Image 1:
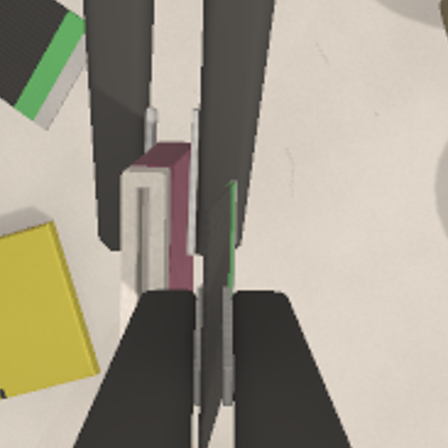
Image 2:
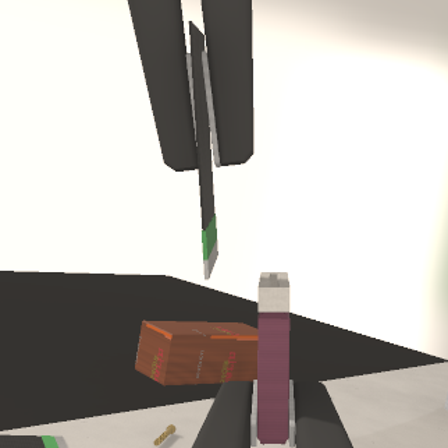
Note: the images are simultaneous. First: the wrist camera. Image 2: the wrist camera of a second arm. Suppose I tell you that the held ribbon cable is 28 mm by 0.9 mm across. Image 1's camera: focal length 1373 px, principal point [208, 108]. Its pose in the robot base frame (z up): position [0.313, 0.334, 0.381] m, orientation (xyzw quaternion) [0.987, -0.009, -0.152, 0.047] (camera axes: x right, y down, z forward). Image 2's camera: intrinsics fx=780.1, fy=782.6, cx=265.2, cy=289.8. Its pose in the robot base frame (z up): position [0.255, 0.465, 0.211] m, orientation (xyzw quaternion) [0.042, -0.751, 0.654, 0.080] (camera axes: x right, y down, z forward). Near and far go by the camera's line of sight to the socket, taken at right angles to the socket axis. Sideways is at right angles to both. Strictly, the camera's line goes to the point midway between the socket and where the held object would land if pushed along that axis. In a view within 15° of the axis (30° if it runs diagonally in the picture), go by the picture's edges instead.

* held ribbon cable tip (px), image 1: [231, 276]
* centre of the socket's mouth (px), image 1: [142, 283]
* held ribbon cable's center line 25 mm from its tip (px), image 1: [219, 302]
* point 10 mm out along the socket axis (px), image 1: [129, 300]
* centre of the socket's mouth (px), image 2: [274, 279]
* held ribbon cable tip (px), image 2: [211, 266]
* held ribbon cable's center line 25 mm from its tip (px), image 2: [204, 152]
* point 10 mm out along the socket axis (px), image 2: [274, 234]
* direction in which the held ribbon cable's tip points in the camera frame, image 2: [0.05, 0.97, 0.22]
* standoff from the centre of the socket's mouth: 3.0 mm
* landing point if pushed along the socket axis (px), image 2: [211, 279]
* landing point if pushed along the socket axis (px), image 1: [233, 271]
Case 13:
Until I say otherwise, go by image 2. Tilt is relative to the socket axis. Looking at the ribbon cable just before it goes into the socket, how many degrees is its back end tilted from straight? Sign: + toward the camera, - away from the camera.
+6°
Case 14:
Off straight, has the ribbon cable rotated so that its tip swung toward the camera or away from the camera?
Away from the camera
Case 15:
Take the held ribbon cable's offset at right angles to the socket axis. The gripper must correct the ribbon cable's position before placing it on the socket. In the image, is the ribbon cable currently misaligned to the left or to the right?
To the left
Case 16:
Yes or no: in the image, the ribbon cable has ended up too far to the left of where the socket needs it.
Yes
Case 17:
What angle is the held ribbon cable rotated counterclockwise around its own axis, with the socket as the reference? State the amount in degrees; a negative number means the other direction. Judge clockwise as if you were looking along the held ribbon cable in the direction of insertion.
0
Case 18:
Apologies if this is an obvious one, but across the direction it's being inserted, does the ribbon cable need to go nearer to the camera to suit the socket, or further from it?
further
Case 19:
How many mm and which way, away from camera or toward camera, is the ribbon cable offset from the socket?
1.9 mm toward the camera.
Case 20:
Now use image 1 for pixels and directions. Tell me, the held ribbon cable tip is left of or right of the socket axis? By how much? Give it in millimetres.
10.8 mm right
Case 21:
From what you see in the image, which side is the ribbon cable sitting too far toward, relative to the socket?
The right
